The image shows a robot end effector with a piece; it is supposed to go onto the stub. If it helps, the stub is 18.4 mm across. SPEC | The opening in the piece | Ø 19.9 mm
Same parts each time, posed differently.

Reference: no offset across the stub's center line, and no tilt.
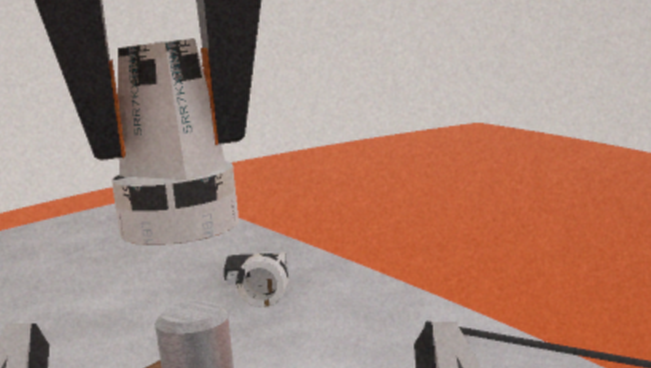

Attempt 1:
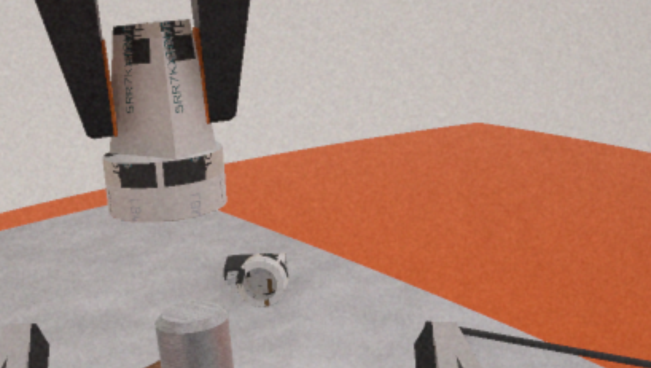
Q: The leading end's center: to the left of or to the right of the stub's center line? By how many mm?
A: 2.1 mm left
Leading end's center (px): (167, 206)

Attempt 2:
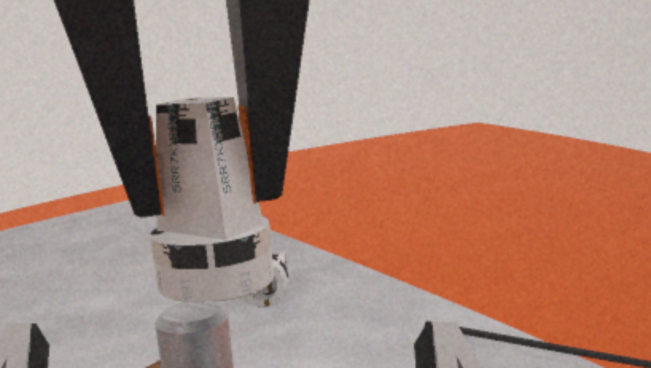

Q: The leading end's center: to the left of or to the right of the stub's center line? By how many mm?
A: 7.1 mm right
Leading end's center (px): (215, 281)

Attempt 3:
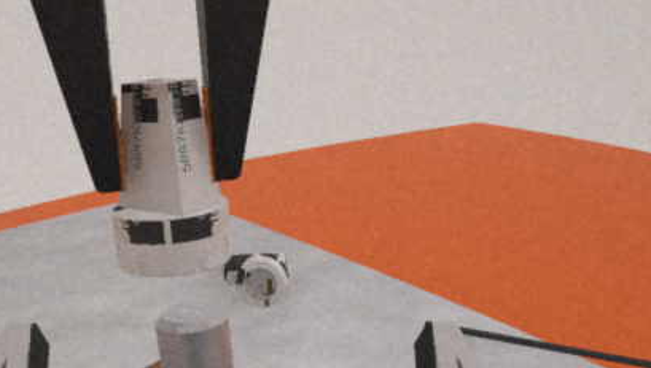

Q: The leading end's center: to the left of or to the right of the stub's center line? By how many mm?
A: 2.1 mm left
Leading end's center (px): (174, 258)

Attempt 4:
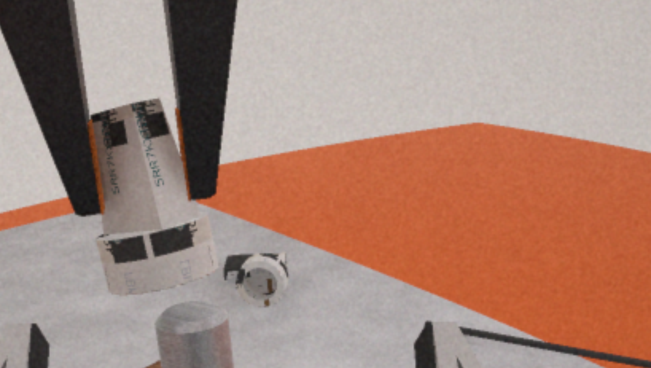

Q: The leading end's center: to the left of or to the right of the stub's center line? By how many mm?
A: 5.5 mm left
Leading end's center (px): (163, 278)

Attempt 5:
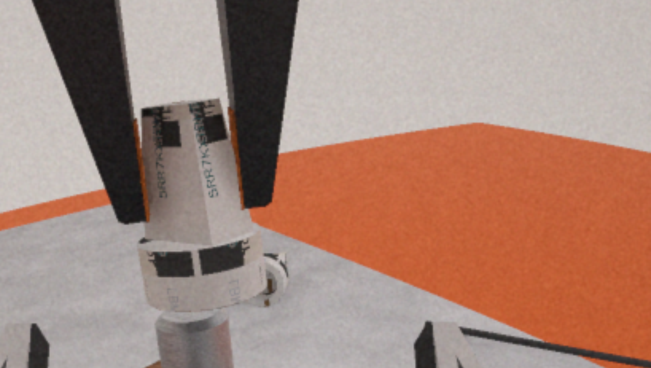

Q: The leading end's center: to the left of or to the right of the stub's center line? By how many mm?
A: 4.5 mm right
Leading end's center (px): (206, 291)

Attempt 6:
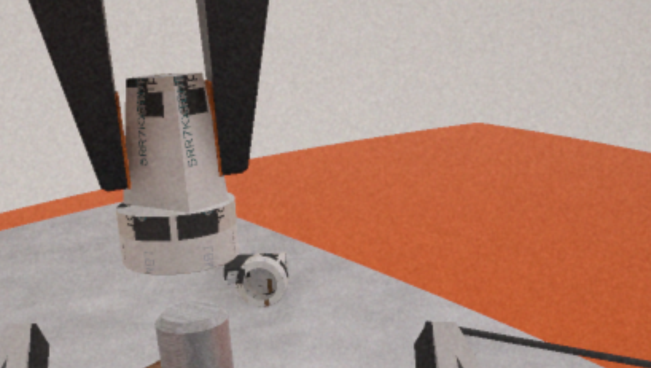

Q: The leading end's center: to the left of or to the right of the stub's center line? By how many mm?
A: 0.6 mm left
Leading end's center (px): (180, 256)

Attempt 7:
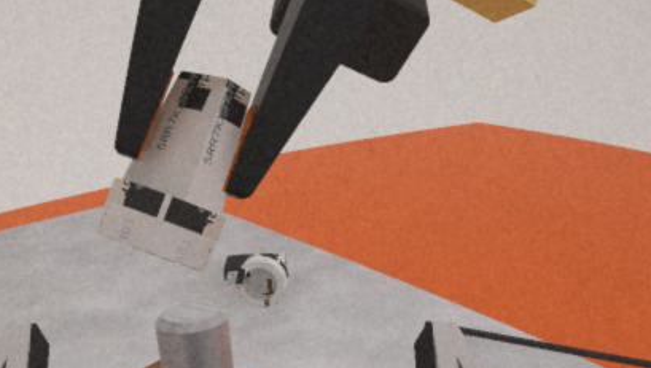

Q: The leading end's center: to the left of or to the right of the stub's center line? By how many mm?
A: 7.7 mm left
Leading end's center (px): (150, 251)
